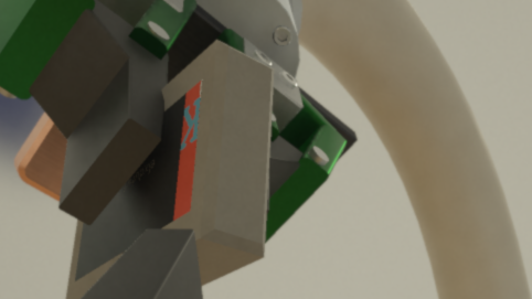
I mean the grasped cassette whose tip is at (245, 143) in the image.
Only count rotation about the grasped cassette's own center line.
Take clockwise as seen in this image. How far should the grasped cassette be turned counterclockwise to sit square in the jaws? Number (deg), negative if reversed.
-15.2

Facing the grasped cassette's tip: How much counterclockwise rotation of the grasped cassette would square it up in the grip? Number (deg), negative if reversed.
-15.2

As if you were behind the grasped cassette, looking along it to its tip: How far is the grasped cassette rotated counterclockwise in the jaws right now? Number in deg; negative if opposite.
-15.2

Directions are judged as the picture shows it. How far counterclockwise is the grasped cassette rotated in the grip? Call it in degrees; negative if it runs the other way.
15.2
